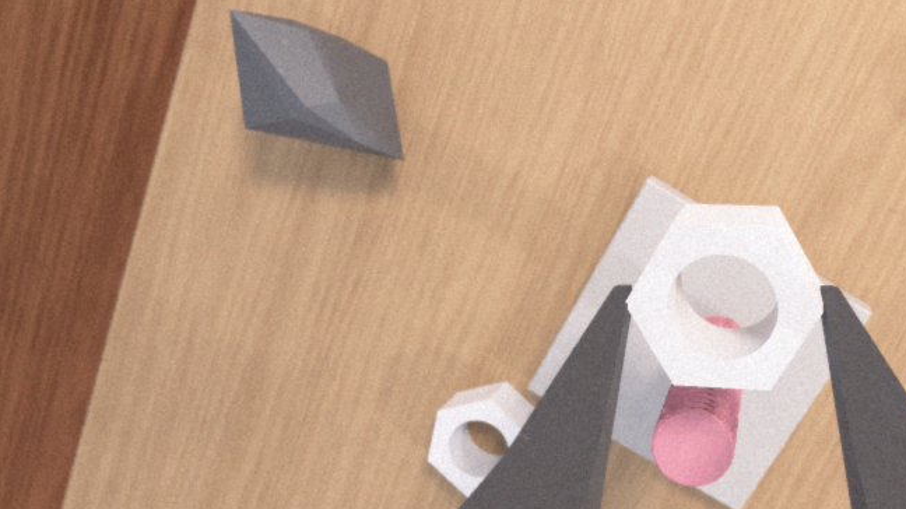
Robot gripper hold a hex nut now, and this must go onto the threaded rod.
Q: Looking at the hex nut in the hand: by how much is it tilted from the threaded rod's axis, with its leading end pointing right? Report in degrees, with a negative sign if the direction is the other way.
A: +1
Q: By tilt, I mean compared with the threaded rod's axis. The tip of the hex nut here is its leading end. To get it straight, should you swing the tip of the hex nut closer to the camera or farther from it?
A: farther
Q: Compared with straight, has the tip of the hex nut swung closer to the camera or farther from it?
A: closer
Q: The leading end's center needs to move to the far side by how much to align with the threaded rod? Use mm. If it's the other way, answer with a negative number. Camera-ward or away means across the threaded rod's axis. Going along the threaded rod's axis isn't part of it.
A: +43.1
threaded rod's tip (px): (692, 449)
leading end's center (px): (731, 281)
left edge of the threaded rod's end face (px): (654, 439)
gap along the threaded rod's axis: 9.5 mm
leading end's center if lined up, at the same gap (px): (687, 468)
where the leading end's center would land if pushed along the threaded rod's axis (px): (733, 270)
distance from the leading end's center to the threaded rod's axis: 43.1 mm
